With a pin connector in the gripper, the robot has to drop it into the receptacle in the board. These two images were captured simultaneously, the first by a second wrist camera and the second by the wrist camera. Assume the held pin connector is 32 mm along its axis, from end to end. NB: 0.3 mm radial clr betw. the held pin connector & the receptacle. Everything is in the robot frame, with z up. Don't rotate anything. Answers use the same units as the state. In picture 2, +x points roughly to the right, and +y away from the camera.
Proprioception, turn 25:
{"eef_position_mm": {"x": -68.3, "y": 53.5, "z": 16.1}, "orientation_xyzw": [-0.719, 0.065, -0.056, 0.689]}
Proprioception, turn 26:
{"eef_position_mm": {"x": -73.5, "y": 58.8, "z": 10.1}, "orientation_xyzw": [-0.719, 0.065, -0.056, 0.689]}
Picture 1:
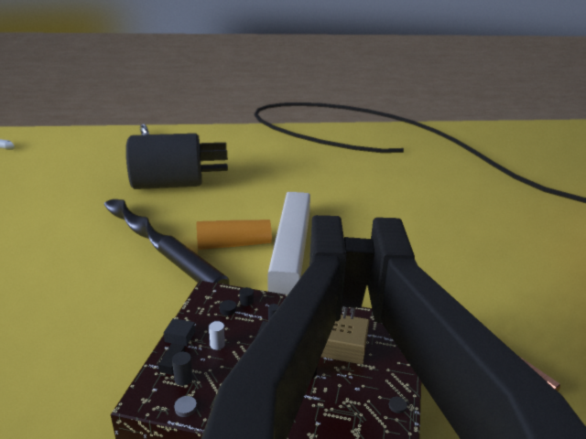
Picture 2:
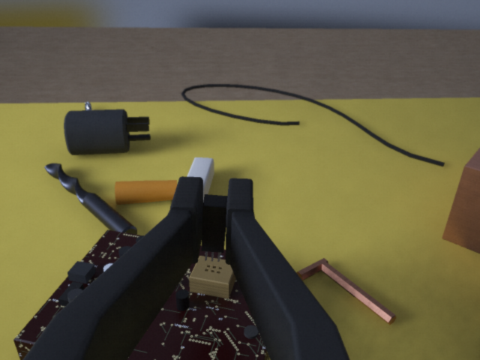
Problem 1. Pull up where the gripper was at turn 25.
{"x": -68.3, "y": 53.5, "z": 16.1}
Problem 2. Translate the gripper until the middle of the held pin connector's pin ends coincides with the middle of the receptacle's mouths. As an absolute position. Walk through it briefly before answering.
Now at {"x": -73.5, "y": 58.8, "z": 10.1}
Move by {"x": 0.7, "y": 2.4, "z": -7.9}
x: -73.5 + 0.7 = -72.8
y: 58.8 + 2.4 = 61.2
z: 10.1 - 7.9 = 2.2
So: {"x": -72.8, "y": 61.2, "z": 2.2}
